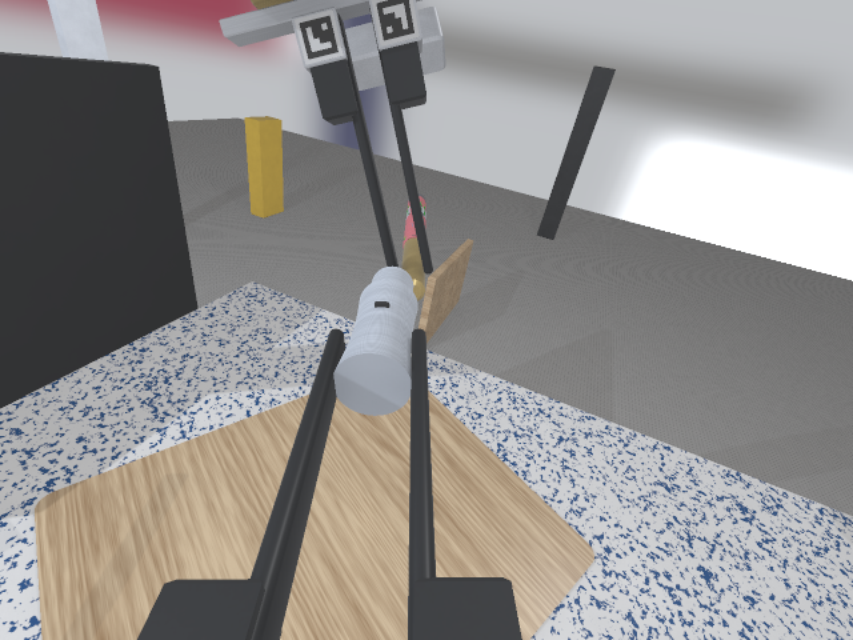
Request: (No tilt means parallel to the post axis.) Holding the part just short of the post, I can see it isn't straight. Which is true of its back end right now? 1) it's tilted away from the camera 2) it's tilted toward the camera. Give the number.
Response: 2
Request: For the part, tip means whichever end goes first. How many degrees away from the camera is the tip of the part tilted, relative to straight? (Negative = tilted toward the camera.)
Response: 2°
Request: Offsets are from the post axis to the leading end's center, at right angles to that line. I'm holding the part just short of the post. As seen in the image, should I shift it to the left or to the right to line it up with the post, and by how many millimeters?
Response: To the right, 8.4 mm
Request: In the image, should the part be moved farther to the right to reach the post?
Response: Yes
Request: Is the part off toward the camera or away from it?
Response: toward
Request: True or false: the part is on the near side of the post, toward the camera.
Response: True
